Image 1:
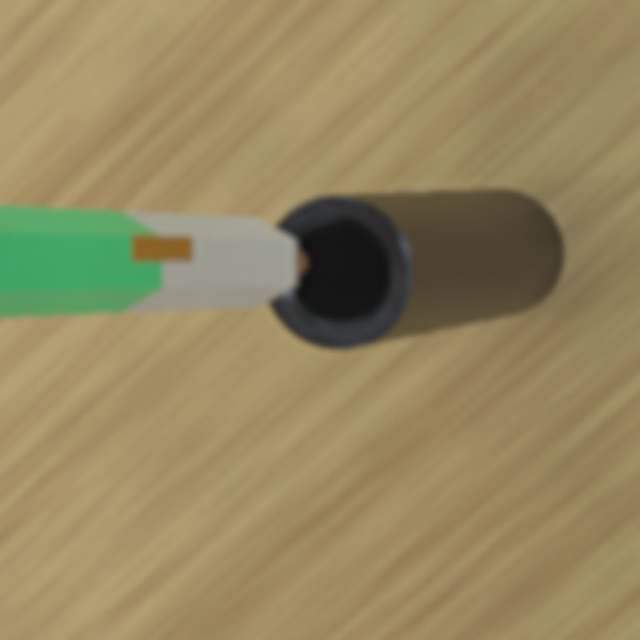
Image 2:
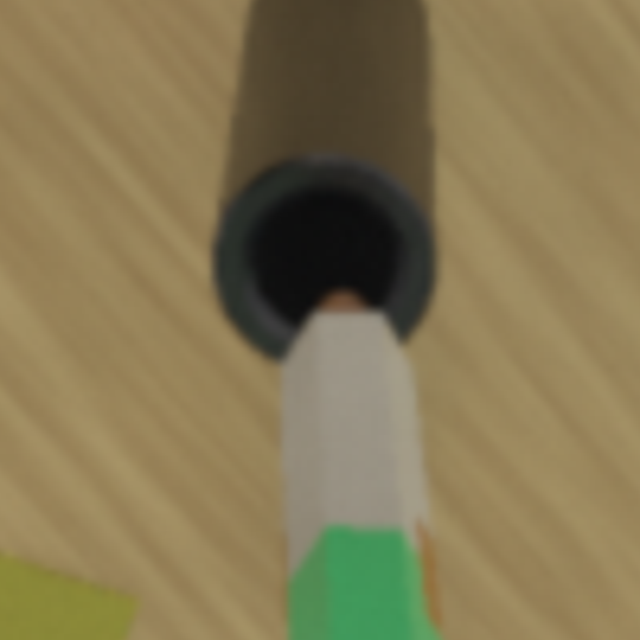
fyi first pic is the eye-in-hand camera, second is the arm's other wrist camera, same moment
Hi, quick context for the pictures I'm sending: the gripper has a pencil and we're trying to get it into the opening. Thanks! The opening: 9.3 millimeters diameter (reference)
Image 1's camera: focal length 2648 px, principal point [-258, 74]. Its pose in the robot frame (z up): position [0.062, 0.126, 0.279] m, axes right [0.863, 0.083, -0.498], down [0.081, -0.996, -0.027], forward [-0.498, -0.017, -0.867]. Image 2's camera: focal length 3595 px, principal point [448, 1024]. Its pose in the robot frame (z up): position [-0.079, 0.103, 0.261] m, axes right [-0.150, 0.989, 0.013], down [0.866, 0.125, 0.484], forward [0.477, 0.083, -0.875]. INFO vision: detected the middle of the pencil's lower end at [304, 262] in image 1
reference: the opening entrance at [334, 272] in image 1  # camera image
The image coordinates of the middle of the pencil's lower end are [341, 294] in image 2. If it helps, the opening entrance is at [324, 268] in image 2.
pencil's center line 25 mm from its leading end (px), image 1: [212, 262]
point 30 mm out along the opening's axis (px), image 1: [223, 286]
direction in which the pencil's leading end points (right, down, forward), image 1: [0.49, 0.06, 0.87]
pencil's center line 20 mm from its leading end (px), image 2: [349, 408]
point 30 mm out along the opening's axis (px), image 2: [315, 429]
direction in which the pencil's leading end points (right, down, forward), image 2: [-0.05, -0.50, 0.87]
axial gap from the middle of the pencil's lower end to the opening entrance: 7.0 mm
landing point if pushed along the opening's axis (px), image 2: [343, 260]
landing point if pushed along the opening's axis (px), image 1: [328, 260]
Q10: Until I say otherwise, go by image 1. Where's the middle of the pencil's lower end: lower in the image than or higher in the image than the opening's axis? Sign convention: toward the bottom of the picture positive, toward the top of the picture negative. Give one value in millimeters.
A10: -1.2
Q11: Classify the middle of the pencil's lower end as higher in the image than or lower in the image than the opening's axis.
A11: higher
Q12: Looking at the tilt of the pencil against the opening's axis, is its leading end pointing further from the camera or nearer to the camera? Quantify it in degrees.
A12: 1° further
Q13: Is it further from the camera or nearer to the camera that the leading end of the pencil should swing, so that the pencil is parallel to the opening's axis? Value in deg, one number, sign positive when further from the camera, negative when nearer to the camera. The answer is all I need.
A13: -1
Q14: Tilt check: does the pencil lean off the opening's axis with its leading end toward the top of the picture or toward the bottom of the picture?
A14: down
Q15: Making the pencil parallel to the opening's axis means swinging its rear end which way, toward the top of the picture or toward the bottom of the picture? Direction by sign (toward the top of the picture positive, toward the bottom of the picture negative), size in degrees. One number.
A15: -2
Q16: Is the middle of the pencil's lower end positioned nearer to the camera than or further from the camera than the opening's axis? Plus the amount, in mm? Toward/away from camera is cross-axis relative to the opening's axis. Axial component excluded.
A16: 0.4 mm further
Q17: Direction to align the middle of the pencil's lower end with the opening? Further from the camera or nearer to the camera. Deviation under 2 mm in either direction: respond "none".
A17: none
